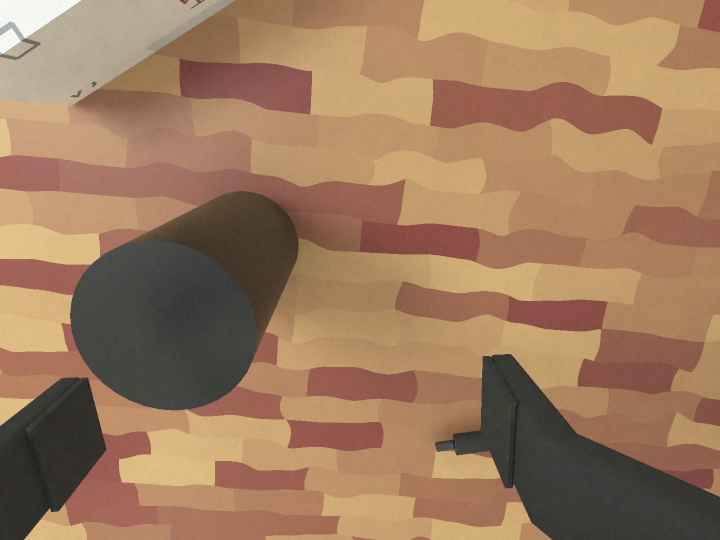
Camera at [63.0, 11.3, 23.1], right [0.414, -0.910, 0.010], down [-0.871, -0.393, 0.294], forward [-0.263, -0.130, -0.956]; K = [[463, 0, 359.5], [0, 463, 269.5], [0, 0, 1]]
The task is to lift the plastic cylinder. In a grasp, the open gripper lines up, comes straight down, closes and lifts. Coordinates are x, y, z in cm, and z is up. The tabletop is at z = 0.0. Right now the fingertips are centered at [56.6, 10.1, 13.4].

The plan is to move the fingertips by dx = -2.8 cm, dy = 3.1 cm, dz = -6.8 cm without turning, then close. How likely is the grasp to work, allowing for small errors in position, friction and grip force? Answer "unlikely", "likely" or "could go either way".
could go either way
